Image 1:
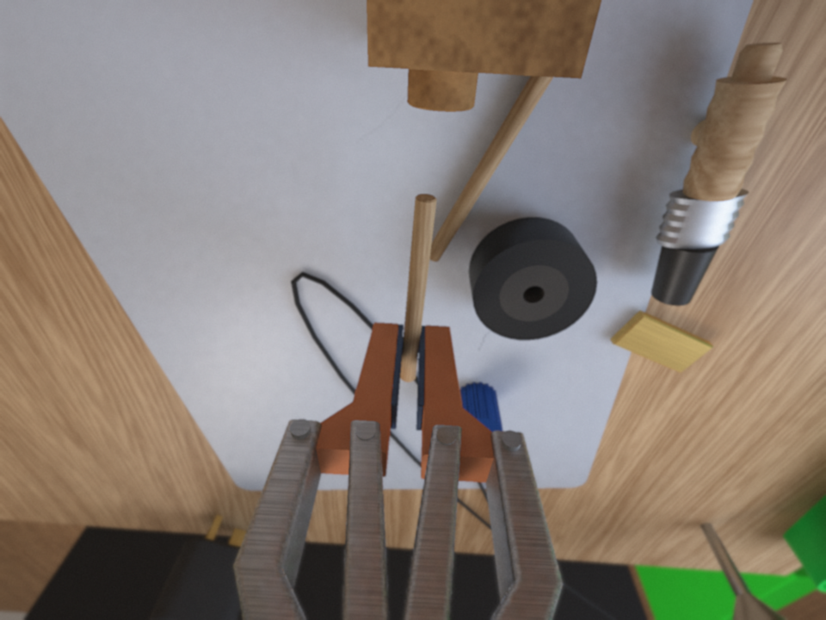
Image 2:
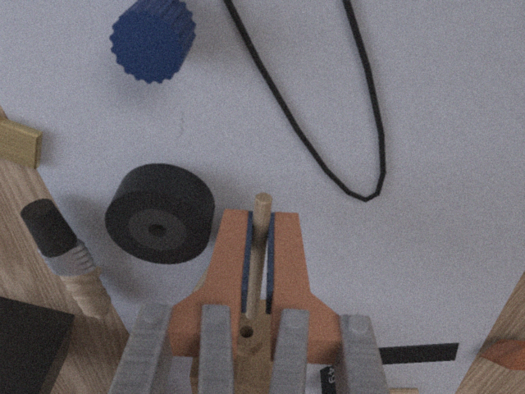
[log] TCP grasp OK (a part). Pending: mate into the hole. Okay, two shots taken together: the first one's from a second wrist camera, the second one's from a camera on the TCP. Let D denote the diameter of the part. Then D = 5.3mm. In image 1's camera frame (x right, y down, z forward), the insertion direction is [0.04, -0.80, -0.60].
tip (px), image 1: (426, 197)
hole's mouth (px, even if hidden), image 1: (440, 105)
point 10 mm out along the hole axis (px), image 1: (436, 152)
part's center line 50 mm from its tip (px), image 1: (410, 348)
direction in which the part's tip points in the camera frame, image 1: [0.08, -0.80, -0.60]
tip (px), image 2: (251, 314)
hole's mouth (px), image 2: (246, 331)
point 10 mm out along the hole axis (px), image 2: (247, 319)
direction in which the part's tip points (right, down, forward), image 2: [-0.08, 0.76, 0.65]
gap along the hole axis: 19.7 mm
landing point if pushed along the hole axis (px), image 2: (250, 339)
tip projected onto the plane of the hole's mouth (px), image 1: (432, 108)
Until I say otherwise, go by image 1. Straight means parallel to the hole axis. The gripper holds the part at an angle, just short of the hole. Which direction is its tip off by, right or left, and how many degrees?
Right, 2 degrees
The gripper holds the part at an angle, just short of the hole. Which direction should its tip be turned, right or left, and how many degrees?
Left, 2 degrees
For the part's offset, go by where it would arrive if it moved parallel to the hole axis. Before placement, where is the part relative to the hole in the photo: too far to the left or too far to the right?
It's too far to the left.
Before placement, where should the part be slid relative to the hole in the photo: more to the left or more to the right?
It should be slid more to the right.
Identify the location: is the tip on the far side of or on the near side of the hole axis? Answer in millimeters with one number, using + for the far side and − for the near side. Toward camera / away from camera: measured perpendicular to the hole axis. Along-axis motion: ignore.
-3.8
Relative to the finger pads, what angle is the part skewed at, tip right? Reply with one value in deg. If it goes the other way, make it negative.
2
